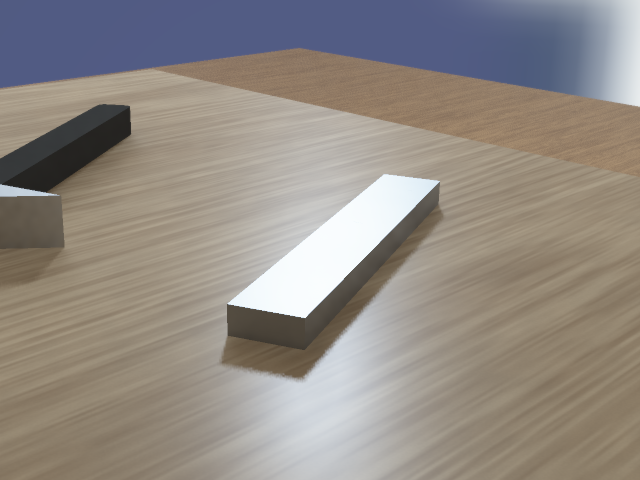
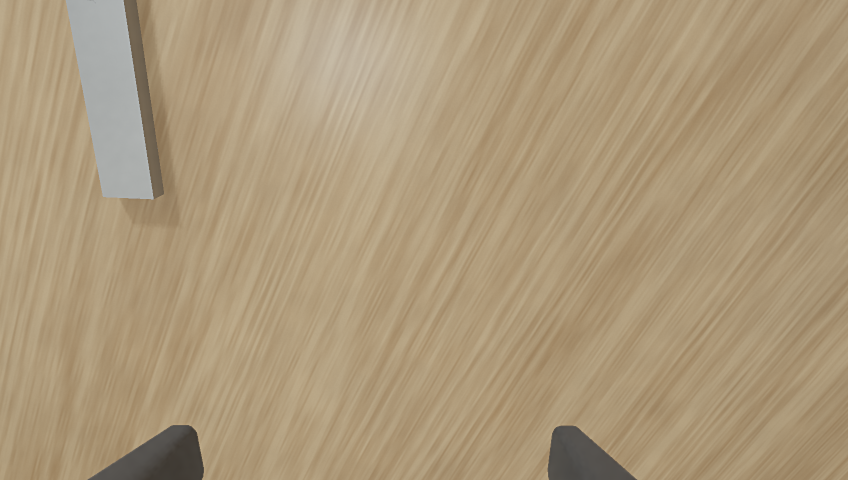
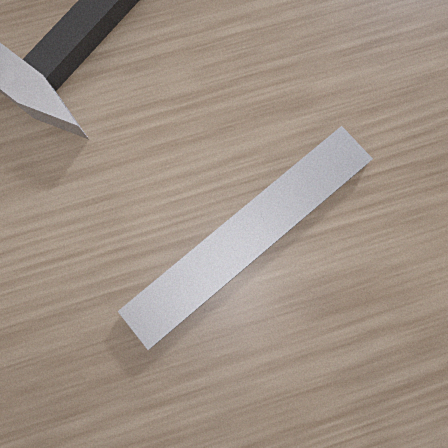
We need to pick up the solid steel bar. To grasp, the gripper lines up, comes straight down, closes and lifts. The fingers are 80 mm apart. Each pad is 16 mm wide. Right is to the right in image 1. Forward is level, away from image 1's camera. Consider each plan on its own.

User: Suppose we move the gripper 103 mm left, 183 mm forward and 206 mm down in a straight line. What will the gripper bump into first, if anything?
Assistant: The table

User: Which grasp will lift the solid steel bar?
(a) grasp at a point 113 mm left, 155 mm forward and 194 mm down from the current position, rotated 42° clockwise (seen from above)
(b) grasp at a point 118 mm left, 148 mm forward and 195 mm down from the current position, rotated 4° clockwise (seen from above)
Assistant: (b)

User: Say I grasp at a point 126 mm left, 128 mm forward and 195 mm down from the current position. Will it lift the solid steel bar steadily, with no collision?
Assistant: Yes.

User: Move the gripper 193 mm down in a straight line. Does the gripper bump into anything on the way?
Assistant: No

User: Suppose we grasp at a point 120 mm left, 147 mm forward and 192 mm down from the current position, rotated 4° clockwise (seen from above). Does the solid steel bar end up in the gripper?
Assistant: Yes.

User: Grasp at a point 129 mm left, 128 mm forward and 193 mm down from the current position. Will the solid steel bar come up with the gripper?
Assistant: Yes

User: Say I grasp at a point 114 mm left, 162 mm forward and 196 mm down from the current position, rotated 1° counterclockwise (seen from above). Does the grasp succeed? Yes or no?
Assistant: Yes

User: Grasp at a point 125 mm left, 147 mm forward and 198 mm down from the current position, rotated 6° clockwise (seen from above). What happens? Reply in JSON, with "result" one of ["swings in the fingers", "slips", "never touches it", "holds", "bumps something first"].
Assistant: {"result": "holds"}
